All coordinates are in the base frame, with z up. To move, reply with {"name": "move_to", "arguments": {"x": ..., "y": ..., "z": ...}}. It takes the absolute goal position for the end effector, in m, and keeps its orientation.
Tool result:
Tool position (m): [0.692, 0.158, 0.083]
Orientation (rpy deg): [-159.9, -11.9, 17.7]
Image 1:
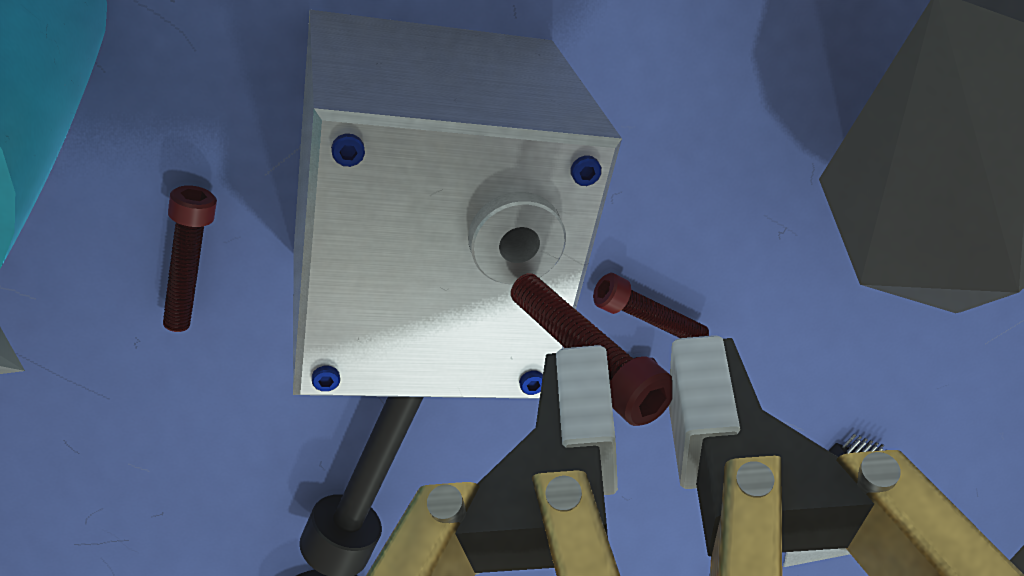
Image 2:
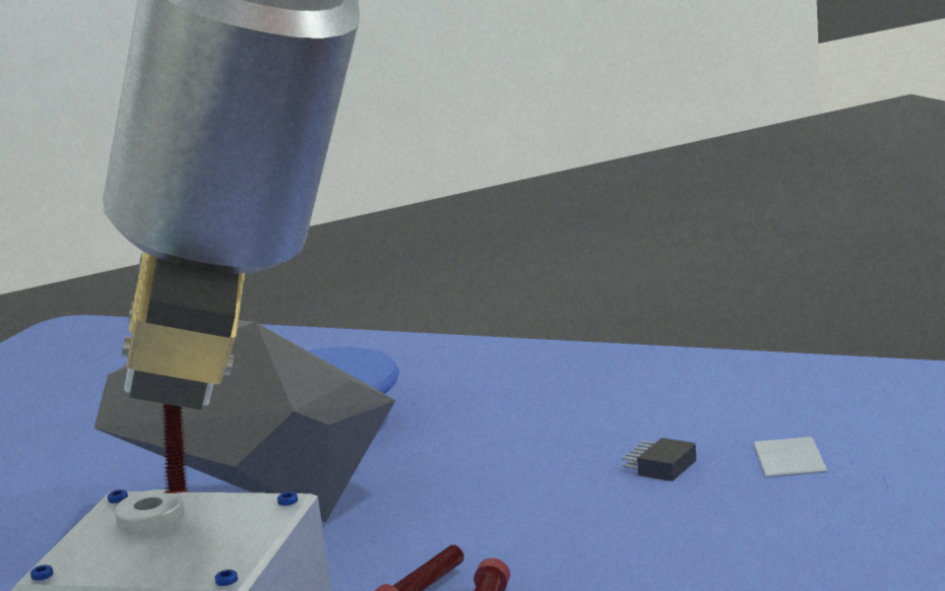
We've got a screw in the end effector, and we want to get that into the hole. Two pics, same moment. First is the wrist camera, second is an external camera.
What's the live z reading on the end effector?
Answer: 0.083 m
